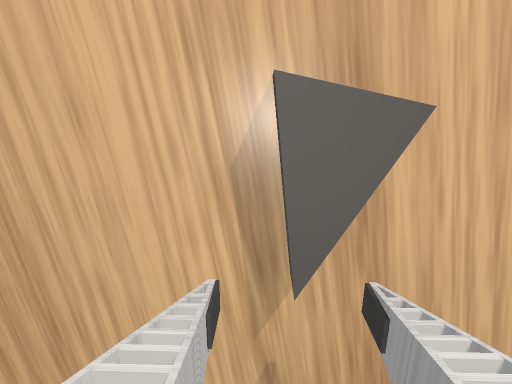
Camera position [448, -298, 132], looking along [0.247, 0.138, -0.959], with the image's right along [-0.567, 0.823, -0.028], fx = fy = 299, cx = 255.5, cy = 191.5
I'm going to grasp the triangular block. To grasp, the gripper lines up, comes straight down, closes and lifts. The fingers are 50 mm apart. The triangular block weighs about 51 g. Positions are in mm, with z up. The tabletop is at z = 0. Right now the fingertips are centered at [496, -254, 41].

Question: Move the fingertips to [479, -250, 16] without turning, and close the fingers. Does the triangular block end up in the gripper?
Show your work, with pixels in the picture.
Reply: Open fingertips: [256, 234] and [375, 236]
Their height above the table: 16 mm
Way in: clear.
The fingers overlap it by 7 mm from their tips.
Width at the pads: 22 mm
Once gripped, the pads press on it about 20° from head-on.
Weight: about 51 g
Center of mass: [326, 163], 29 mm horizontally from the middle of where it's gripped
The pads can hold that.
Answer: Yes

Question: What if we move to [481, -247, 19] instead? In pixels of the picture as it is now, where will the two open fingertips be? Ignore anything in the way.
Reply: [260, 244] and [382, 246]

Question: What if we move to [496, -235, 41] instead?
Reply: [262, 320] and [402, 323]

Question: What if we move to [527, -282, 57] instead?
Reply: [83, 348] and [242, 352]

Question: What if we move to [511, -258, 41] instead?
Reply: [187, 317] and [325, 320]

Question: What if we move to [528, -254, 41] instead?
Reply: [175, 352] and [307, 356]
